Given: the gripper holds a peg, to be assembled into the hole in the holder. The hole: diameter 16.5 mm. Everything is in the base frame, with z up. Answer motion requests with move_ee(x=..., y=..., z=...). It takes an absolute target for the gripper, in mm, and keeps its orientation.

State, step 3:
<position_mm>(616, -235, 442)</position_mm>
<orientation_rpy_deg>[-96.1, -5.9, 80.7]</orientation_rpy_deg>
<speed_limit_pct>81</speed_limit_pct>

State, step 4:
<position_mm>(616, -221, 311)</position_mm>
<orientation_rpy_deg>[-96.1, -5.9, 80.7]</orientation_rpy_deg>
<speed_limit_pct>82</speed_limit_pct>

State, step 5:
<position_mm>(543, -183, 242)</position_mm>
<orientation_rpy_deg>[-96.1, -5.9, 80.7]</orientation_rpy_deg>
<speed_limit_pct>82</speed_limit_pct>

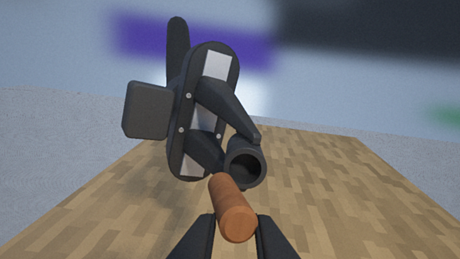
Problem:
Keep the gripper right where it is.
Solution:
move_ee(x=543, y=-183, z=242)
